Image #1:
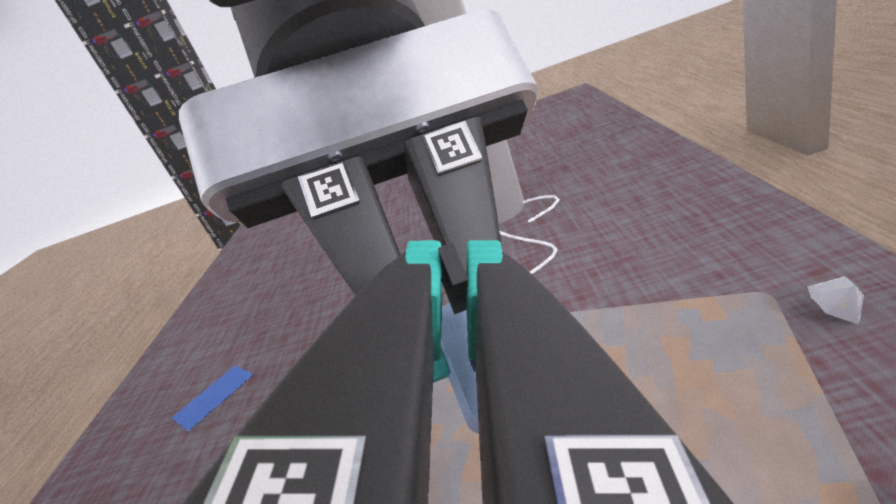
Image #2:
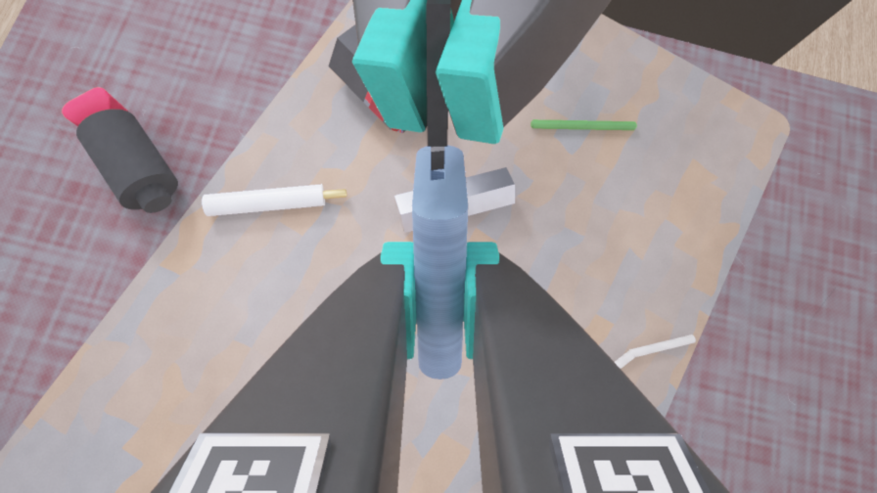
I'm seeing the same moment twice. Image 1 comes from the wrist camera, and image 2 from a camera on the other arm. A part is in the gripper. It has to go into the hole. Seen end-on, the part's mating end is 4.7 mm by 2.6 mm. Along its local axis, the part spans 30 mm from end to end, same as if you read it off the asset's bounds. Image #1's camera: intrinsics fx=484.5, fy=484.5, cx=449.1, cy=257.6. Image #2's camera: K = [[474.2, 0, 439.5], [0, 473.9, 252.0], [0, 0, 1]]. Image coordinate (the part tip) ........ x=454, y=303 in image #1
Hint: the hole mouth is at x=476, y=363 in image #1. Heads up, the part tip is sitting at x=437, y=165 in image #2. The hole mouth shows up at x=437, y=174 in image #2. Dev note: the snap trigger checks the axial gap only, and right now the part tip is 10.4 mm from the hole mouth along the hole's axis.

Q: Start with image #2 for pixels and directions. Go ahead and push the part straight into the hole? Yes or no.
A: No. Shift the part 16.3 mm away from the camera. Then slide it straight in.
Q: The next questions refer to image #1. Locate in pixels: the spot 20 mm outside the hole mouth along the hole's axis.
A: x=479, y=348
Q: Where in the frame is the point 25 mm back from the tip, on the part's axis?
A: x=453, y=270
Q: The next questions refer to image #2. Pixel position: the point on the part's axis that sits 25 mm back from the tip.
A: x=439, y=29
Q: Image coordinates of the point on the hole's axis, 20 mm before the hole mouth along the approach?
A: x=437, y=90
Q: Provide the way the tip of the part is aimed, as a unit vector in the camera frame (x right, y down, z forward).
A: [-0.01, 0.80, 0.60]
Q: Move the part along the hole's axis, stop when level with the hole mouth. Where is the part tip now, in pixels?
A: x=438, y=210
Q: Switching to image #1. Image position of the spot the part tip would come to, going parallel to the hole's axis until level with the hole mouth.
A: x=454, y=313
